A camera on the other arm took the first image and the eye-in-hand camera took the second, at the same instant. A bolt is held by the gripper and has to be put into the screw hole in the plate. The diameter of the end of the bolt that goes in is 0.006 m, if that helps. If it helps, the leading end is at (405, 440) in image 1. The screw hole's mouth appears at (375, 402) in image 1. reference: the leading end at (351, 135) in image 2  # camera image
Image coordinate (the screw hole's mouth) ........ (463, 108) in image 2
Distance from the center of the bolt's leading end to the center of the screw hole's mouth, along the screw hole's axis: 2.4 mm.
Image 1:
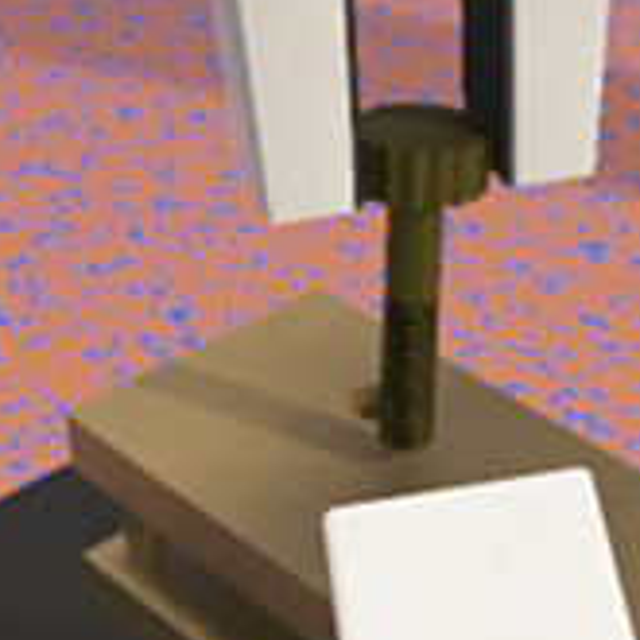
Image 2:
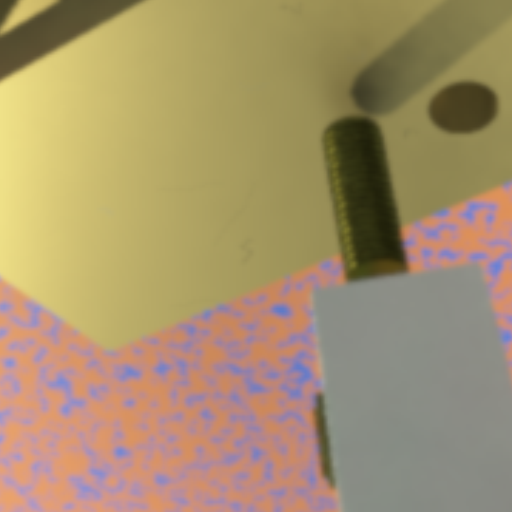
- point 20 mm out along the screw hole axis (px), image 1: (376, 245)
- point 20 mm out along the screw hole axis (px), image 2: (482, 270)
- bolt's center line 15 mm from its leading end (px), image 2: (374, 261)
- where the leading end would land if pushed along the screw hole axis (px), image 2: (351, 117)
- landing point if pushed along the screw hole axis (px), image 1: (405, 458)
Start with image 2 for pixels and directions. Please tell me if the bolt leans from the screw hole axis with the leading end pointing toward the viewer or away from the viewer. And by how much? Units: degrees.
toward, 3 deg
